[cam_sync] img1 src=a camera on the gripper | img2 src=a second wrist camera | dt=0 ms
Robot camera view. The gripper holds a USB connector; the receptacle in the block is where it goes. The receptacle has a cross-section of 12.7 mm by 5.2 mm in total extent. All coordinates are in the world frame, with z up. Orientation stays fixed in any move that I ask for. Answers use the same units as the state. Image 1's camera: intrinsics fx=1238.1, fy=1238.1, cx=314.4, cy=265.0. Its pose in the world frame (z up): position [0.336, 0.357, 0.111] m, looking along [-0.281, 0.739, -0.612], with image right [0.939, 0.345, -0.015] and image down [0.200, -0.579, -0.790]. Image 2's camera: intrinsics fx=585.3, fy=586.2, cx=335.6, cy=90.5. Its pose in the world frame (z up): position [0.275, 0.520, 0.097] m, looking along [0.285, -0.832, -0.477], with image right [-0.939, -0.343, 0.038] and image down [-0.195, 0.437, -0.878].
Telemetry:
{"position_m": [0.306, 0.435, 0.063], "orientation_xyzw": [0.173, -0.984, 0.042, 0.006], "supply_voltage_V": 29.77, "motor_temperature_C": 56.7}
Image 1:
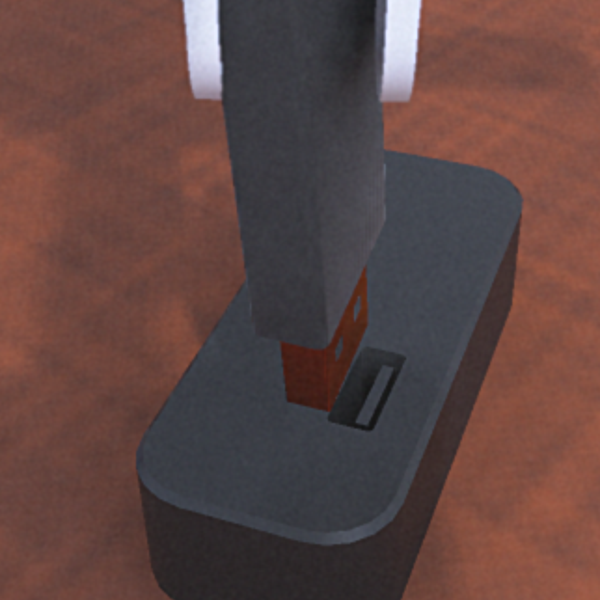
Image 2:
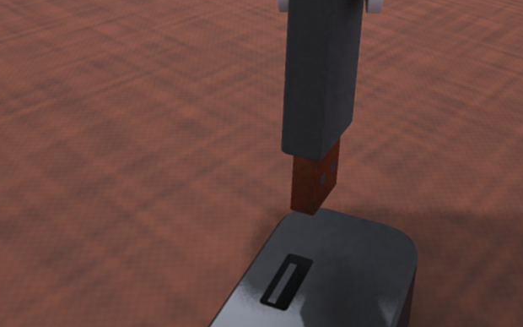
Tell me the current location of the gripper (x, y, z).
[0.306, 0.435, 0.063]

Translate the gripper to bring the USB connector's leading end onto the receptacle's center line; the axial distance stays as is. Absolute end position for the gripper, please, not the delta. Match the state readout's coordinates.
[0.307, 0.445, 0.063]
